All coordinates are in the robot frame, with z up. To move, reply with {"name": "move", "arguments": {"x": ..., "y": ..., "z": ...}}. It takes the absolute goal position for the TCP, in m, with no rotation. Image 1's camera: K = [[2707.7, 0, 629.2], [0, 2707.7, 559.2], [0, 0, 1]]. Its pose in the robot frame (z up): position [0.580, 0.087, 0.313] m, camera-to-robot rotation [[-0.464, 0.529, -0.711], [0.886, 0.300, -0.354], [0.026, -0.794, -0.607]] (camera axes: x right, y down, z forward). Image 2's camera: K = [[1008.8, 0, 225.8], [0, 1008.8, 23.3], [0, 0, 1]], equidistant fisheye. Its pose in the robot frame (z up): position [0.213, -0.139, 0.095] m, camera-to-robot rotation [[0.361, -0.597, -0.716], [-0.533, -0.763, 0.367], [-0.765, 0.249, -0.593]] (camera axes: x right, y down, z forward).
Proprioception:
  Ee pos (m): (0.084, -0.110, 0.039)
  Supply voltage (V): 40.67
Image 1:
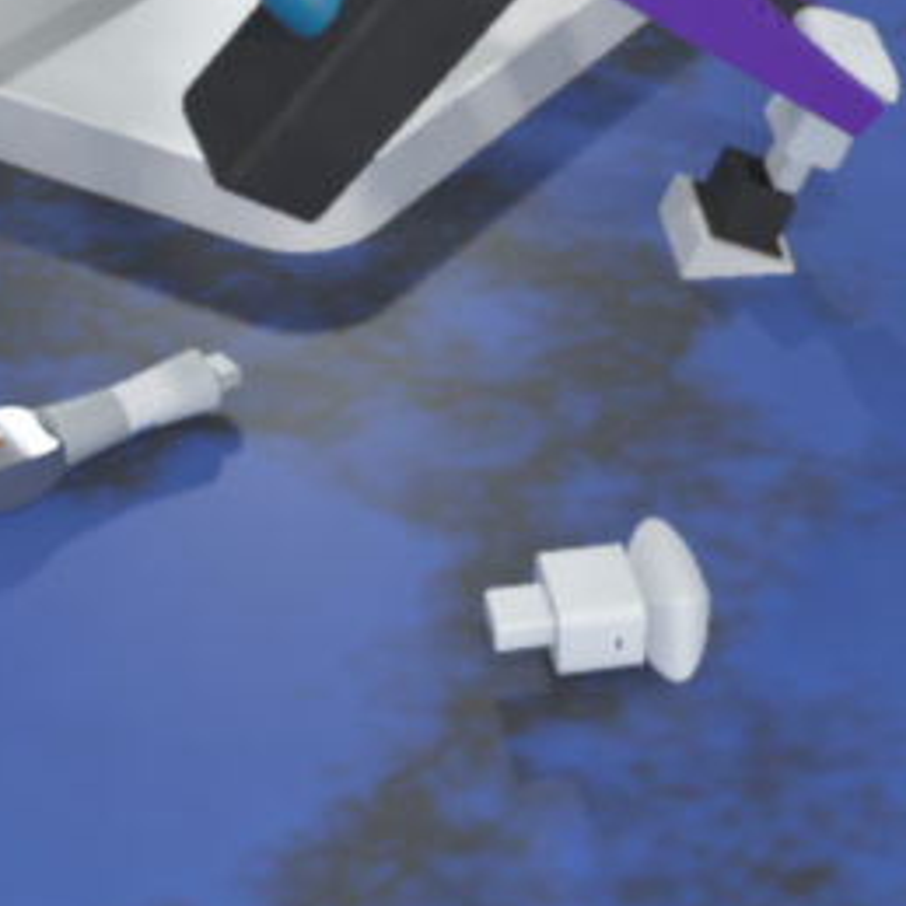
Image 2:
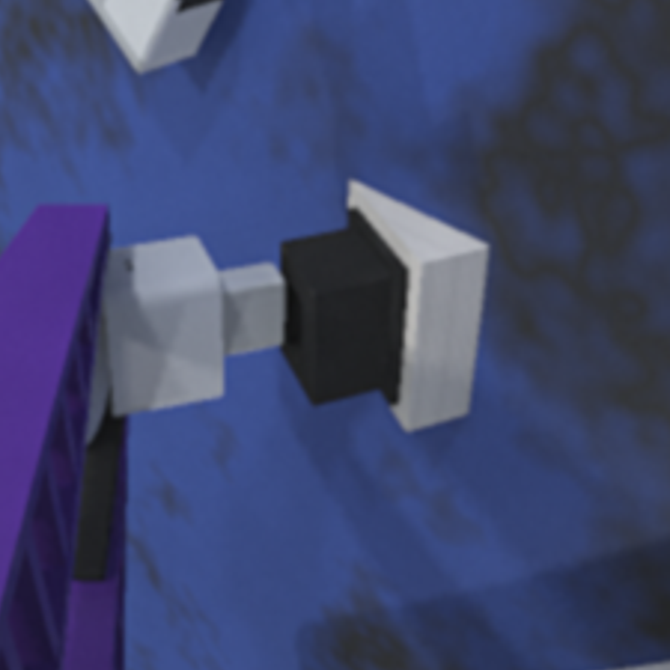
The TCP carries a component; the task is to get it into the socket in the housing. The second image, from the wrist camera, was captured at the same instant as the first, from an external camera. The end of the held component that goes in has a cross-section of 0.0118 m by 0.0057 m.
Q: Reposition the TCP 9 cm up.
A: {"name": "move", "arguments": {"x": 0.084, "y": -0.110, "z": 0.129}}
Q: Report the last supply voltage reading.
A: 40.67 V
